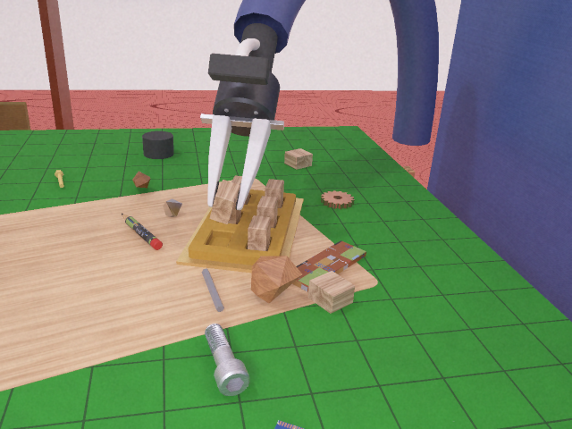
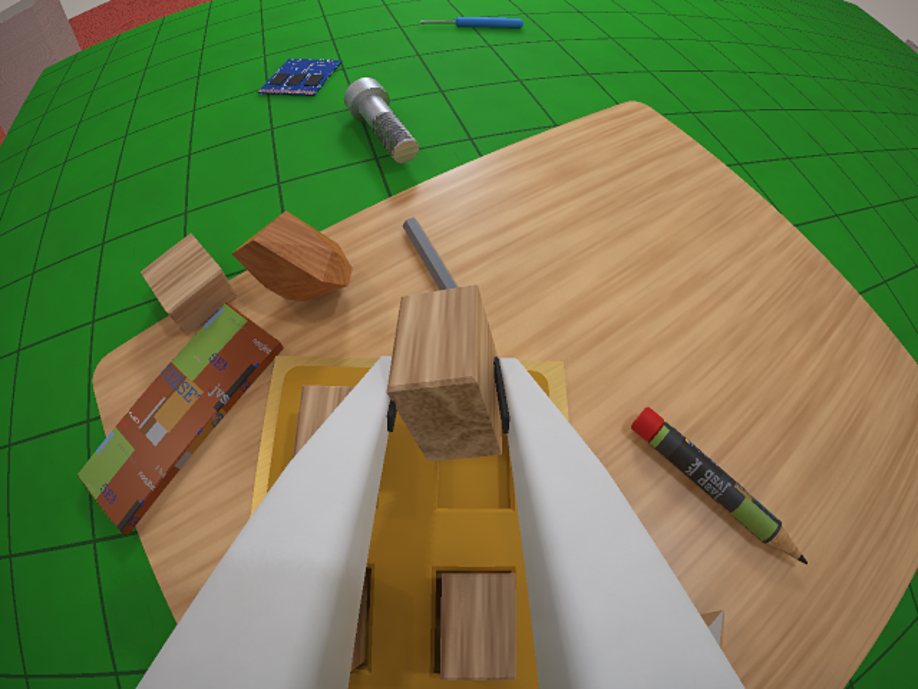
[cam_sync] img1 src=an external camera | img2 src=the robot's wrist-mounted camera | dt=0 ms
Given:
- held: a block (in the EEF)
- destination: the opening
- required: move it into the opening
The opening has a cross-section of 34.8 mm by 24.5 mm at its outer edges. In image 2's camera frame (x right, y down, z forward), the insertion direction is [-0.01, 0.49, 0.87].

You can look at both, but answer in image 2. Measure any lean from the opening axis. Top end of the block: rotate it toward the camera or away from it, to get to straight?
Toward
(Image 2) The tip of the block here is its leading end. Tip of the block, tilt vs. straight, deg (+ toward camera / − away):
11°
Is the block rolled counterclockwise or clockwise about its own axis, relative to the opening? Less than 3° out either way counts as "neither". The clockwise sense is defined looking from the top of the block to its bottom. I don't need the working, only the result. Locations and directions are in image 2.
neither
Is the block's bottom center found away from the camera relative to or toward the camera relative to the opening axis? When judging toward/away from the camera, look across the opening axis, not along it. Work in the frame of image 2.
Away
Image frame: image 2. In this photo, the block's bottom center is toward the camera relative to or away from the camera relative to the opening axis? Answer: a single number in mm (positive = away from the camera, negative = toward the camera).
3.6
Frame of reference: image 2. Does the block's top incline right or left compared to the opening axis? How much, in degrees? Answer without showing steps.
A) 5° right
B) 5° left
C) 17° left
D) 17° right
C
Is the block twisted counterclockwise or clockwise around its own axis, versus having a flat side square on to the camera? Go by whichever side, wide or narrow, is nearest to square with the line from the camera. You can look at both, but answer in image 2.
Clockwise
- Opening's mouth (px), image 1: (219, 237)
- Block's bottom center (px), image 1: (222, 213)
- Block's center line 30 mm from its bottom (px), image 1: (227, 193)
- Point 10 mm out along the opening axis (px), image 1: (219, 229)
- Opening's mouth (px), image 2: (474, 458)
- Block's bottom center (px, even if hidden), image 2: (466, 412)
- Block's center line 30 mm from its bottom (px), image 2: (438, 344)
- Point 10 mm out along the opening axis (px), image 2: (476, 450)
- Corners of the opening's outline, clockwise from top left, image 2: (439, 411), (508, 412), (510, 508), (437, 507)
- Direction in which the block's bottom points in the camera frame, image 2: [0.24, 0.65, 0.72]
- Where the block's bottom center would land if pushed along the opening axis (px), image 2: (462, 446)
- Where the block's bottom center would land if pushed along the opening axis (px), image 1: (222, 239)
